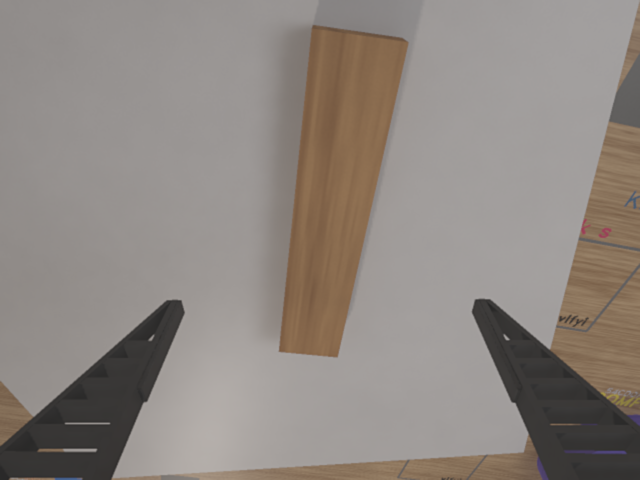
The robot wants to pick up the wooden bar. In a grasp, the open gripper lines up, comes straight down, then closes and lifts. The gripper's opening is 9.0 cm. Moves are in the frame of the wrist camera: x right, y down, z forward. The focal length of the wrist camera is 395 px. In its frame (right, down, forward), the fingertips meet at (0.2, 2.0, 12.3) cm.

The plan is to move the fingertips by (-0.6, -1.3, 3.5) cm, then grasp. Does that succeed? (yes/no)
no
